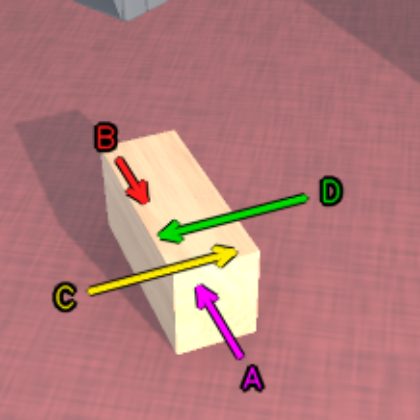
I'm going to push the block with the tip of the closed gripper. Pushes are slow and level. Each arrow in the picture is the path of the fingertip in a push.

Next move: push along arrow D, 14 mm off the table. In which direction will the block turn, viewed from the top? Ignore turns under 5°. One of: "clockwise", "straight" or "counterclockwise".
counterclockwise
